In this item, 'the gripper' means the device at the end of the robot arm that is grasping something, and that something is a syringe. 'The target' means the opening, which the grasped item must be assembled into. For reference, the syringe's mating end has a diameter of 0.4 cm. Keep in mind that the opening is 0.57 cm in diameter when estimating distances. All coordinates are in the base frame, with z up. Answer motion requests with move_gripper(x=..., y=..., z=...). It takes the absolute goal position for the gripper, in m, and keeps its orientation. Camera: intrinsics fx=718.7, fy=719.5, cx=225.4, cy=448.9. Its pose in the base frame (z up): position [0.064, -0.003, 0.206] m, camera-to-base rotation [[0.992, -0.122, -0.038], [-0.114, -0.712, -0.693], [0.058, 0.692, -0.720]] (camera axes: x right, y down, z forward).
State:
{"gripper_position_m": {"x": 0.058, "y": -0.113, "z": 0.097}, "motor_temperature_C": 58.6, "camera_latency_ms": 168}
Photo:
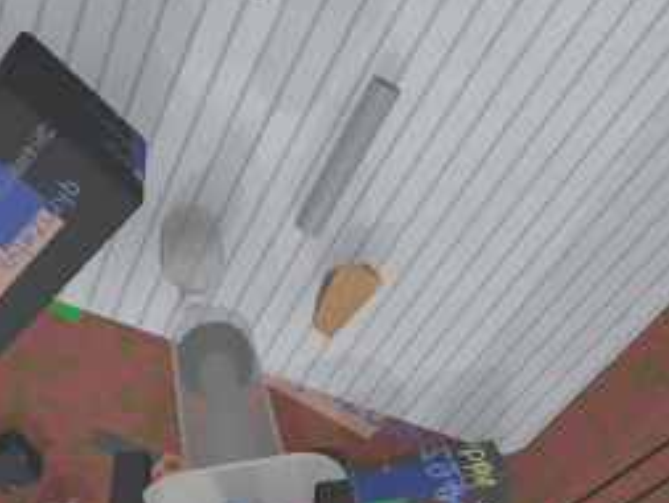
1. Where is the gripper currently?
{"x": 0.058, "y": -0.113, "z": 0.097}
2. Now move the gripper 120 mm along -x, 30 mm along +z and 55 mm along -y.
move_gripper(x=-0.062, y=-0.168, z=0.127)
